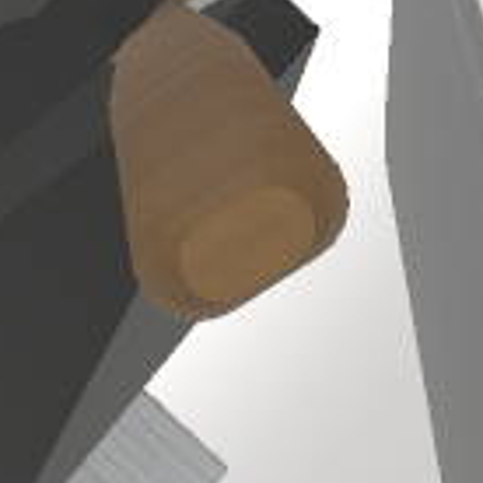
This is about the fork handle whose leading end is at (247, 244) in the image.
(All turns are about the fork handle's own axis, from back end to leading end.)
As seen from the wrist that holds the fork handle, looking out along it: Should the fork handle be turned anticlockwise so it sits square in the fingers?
No
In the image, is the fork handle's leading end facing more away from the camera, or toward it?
Toward
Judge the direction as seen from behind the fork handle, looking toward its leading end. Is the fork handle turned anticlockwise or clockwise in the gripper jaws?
Anticlockwise
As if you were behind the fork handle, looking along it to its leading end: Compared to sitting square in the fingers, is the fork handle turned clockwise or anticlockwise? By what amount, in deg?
14 deg anticlockwise
